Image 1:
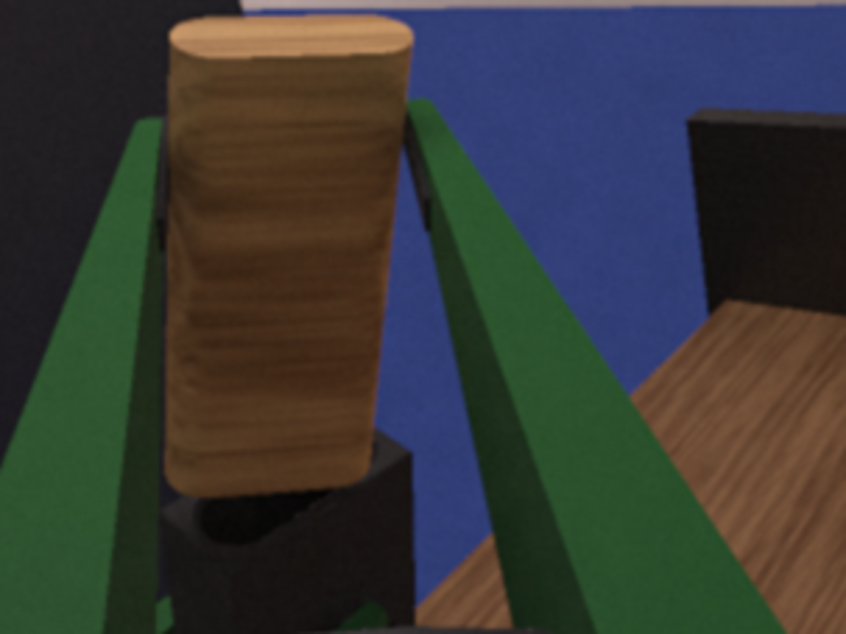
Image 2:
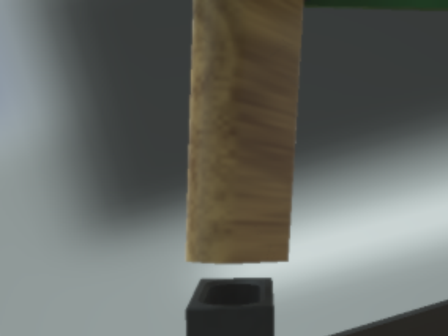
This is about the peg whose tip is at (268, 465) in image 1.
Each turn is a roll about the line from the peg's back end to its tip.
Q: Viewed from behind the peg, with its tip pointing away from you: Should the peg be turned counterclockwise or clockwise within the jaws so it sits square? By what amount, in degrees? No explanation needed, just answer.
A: clockwise, 7°
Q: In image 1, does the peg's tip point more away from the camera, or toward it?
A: away
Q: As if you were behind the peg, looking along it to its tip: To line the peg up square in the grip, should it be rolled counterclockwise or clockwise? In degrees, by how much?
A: clockwise, 7°
